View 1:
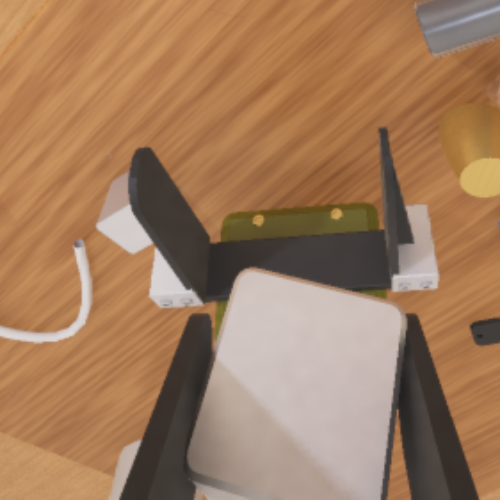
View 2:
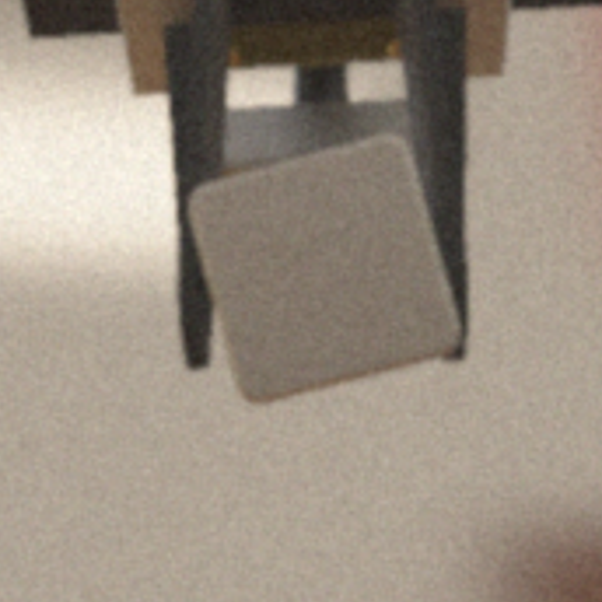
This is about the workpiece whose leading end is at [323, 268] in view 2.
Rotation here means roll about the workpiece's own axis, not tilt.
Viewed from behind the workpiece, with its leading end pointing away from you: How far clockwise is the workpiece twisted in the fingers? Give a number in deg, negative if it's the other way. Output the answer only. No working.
+13
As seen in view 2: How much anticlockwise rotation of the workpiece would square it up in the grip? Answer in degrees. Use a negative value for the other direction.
-13
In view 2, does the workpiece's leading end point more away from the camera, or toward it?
toward
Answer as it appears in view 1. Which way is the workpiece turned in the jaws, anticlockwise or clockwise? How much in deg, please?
clockwise, 13 degrees
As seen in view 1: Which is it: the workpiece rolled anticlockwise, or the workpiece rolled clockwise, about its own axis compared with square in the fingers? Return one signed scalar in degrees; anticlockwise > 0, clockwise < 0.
-13
